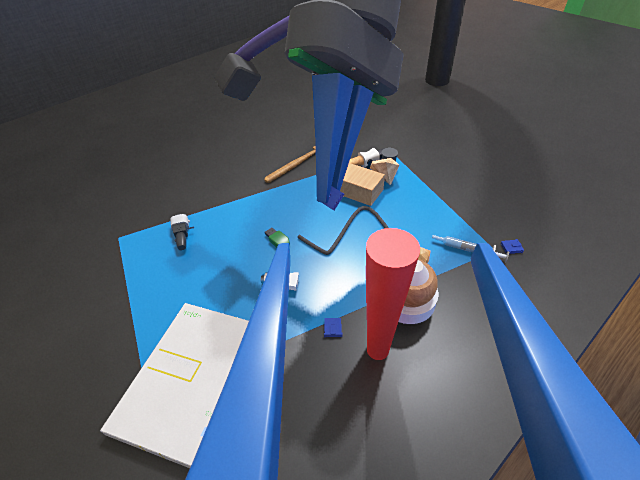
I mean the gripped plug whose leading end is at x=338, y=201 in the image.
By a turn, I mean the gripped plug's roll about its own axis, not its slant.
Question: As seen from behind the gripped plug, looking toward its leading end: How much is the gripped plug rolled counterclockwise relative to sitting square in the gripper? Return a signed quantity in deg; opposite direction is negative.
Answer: 12

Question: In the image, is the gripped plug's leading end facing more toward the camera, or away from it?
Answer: toward

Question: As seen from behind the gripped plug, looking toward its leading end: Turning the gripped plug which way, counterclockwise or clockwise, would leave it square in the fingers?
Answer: clockwise
